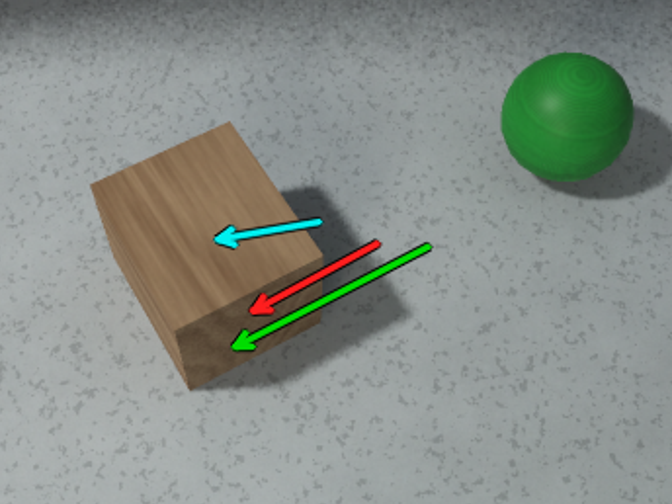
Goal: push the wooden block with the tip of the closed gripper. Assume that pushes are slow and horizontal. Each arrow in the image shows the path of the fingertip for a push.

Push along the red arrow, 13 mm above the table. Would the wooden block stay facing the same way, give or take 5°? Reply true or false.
false
